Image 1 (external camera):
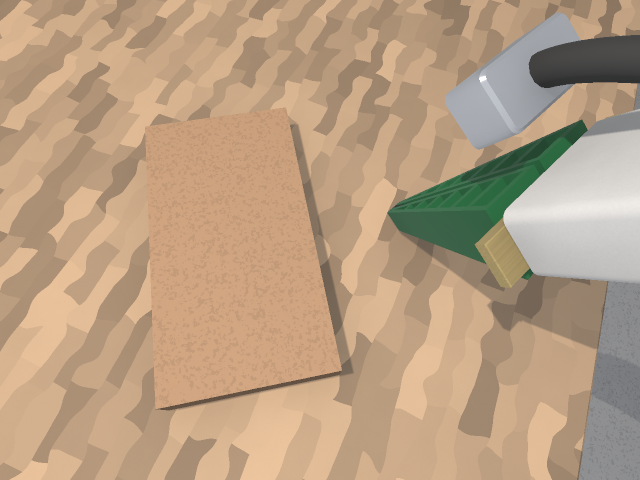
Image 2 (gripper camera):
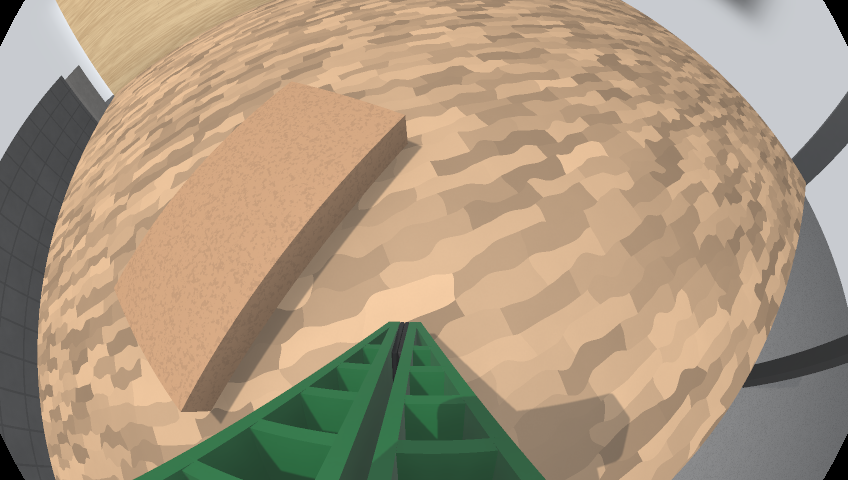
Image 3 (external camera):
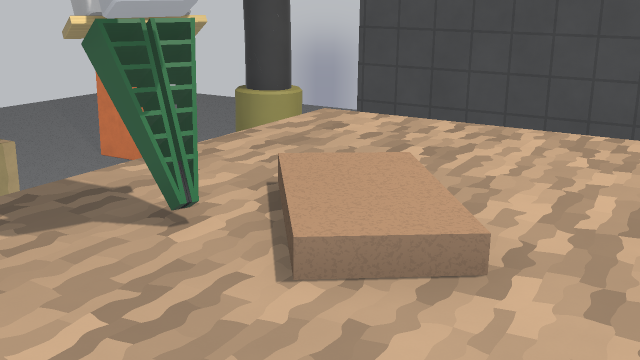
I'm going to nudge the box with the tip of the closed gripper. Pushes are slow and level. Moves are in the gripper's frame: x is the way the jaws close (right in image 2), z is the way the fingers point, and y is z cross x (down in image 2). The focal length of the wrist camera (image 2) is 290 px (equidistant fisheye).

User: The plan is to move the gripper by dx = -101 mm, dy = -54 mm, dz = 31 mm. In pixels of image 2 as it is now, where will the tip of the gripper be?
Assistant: [236, 212]

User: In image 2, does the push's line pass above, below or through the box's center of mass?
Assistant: Through it

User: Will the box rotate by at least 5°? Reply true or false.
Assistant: false
